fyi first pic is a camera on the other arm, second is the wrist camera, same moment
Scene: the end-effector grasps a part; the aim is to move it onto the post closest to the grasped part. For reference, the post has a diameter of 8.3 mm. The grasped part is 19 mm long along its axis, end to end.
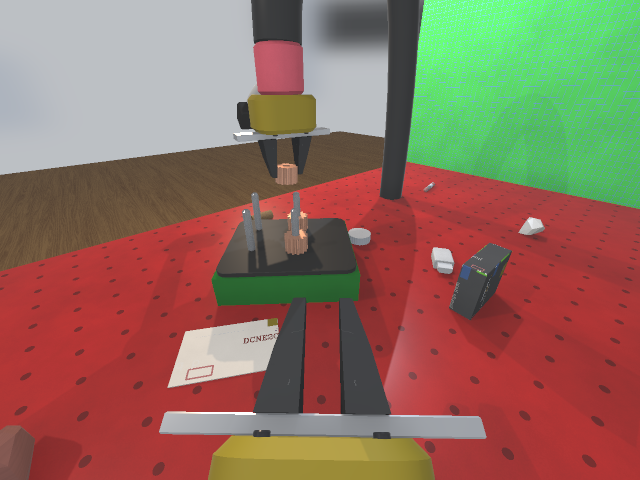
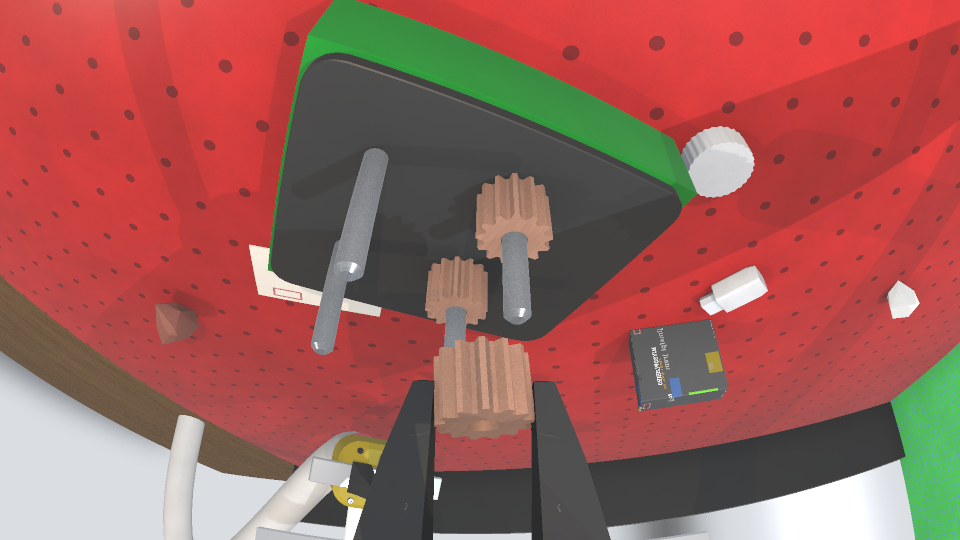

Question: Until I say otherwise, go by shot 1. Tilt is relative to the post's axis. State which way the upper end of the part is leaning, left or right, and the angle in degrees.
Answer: Right, 3.5 degrees
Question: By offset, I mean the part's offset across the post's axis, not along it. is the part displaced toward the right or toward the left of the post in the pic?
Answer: toward the left
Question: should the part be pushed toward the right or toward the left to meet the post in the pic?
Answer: toward the right
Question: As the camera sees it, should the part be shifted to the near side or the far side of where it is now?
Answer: the far side
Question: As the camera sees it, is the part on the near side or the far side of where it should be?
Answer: the near side
